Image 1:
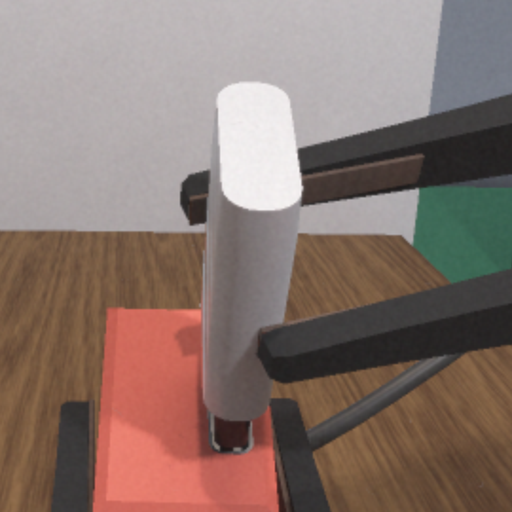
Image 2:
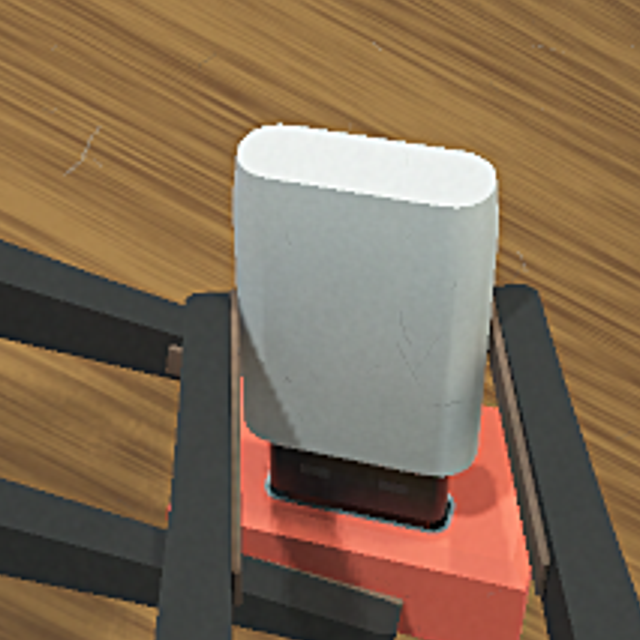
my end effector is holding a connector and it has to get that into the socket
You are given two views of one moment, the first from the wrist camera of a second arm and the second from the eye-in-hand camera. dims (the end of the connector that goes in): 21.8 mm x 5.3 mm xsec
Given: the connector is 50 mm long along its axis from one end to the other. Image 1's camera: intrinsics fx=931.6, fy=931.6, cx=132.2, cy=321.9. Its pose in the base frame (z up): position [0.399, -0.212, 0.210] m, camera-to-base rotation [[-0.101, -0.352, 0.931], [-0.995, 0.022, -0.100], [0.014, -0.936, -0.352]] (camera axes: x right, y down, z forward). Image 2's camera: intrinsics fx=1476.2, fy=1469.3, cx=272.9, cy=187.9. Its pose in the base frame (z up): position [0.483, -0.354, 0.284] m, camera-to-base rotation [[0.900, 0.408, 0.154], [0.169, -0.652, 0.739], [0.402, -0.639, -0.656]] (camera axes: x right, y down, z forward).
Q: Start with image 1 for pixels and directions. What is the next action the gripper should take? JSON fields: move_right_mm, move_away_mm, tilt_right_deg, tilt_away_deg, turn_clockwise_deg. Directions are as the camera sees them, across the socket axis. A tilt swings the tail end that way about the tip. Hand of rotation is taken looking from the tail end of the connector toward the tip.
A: {"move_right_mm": 0.1, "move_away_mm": 0.1, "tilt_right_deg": 0, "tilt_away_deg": 1, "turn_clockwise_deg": 0}
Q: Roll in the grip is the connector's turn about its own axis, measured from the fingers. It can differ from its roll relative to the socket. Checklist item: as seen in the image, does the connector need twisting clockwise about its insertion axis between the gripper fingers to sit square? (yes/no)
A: No
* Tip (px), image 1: (228, 393)
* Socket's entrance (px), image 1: (228, 396)
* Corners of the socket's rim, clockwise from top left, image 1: (209, 346), (243, 346), (250, 452), (212, 451)
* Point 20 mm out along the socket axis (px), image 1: (238, 311)
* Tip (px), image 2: (358, 490)
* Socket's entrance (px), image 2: (359, 495)
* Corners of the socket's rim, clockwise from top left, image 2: (278, 459), (453, 496), (443, 533), (265, 493)
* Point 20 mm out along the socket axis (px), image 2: (363, 380)
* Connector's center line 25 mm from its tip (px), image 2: (361, 342)
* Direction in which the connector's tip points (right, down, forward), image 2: [0.02, 0.79, 0.61]
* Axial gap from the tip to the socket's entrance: 0.8 mm
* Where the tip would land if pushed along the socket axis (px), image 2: (358, 494)
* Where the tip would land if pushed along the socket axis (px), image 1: (228, 397)
